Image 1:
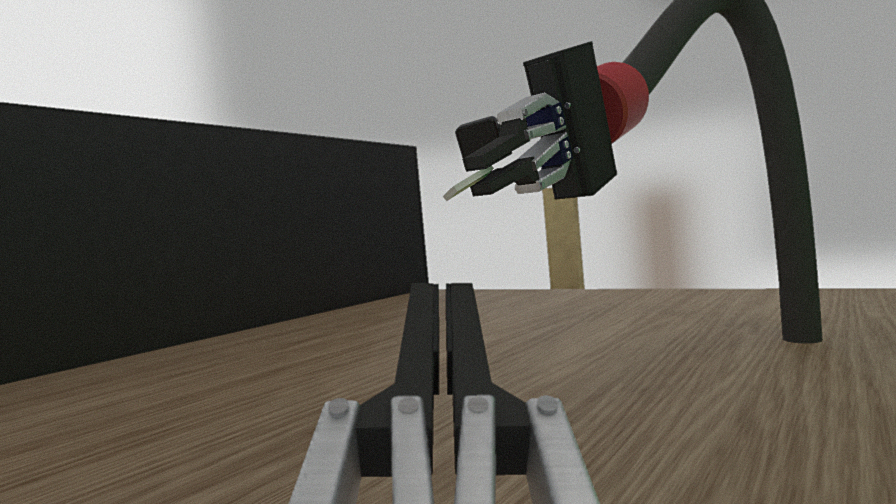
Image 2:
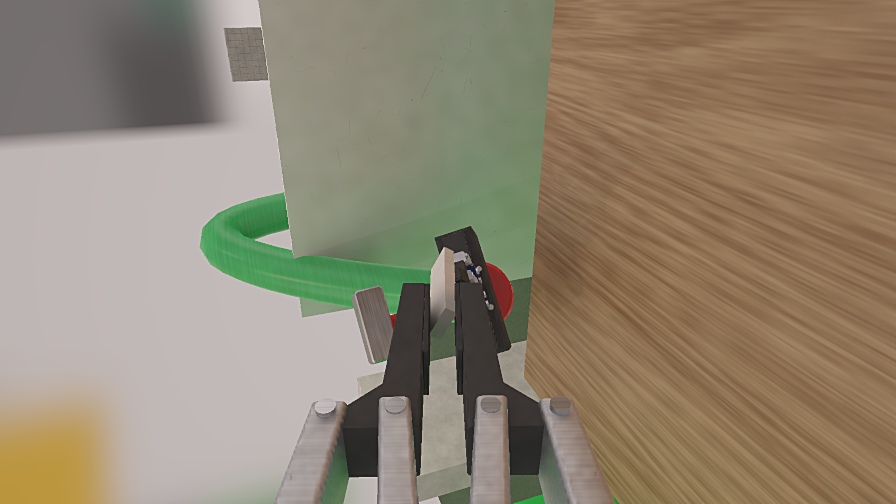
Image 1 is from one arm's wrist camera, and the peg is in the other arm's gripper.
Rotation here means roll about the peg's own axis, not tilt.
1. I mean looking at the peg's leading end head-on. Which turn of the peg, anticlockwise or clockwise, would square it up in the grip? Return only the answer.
Clockwise
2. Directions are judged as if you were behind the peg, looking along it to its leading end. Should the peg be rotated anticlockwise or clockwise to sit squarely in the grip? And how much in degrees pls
28.1 degrees anticlockwise
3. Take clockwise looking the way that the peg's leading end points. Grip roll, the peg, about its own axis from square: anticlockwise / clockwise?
Clockwise
